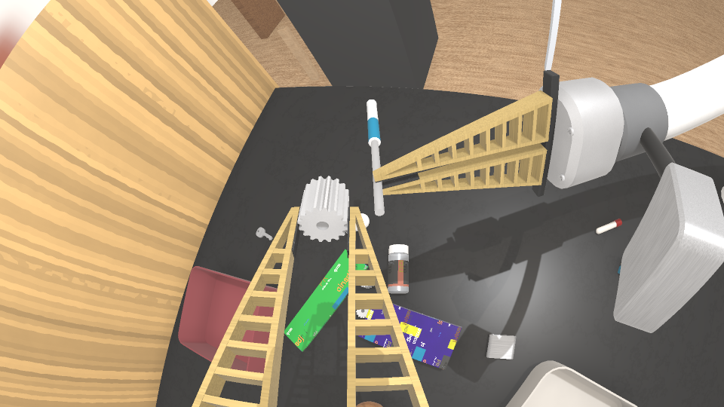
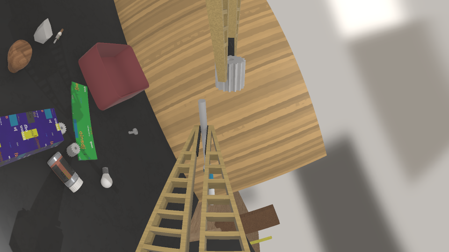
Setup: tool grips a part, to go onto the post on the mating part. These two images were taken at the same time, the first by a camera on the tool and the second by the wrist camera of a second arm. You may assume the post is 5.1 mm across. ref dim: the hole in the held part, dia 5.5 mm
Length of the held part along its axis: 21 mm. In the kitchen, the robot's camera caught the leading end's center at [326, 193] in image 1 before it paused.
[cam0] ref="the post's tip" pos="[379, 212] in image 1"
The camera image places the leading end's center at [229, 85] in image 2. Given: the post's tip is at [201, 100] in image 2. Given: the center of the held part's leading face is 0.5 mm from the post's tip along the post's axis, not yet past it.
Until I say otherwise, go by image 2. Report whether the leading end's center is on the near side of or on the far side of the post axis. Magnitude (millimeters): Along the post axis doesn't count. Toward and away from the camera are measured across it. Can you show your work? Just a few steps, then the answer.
Image 2: leading end at [229, 85], post at [201, 100]
Image 1: leading end at [326, 193], post at [379, 212]
Let g be the gap along the axis, d the offset away from image 2's camera, and s the offset to the right in image 2
s ≈ 20.4 mm
In image 2 it looks 10.1 mm out along the axis: 0.87 g + 0.5 d - 0.05 s = 10.1
In image 1 it looks -25.1 mm across the axis (right is positive): -0.98 d - 0.21 s = -25.1
Solving: g = 0.6 mm, d = 21.2 mm
Answer: 21.2 mm to the far side
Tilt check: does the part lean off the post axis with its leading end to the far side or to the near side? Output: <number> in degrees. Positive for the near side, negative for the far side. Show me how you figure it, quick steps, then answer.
If it were straight, the part would be seen about 64° from end-on
It's seen about 64° from end-on
Its back end leans 64 - 64 = 0°
Answer: 0
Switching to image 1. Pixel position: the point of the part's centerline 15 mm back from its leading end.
[323, 215]
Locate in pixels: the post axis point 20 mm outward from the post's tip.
[381, 242]
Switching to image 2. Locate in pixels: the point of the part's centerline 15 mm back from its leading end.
[230, 67]
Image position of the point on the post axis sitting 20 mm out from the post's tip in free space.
[199, 73]
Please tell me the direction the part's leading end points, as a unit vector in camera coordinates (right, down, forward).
[0.00, 0.79, 0.62]
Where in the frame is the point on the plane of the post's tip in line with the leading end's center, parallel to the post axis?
[229, 86]
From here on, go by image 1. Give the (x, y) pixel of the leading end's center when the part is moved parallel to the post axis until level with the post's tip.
[326, 193]
